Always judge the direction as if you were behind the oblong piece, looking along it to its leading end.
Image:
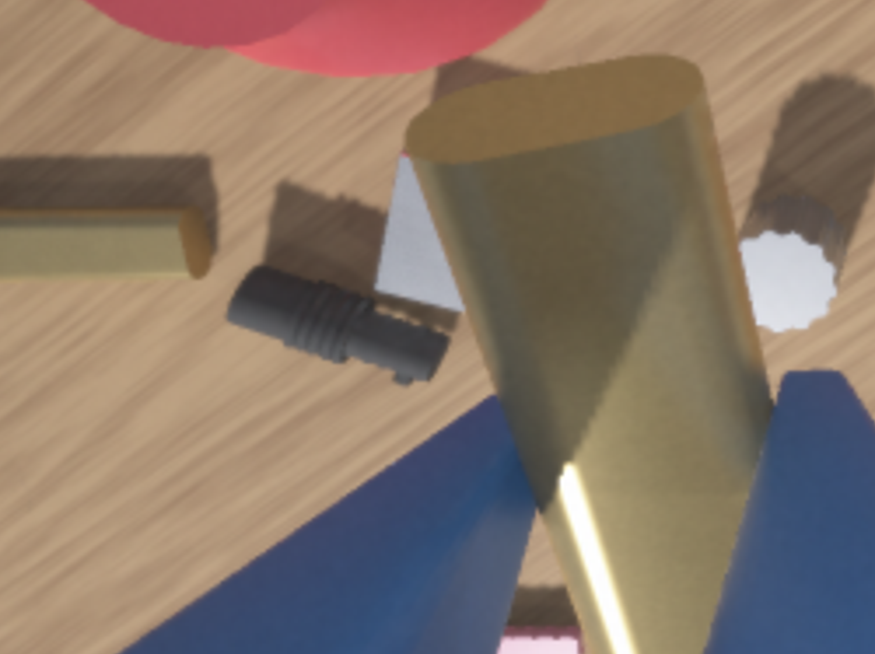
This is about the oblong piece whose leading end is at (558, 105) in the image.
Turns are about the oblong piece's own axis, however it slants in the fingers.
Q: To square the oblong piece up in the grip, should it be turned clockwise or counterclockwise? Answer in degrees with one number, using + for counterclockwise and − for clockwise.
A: 16

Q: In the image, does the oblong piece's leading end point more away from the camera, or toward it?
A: Toward
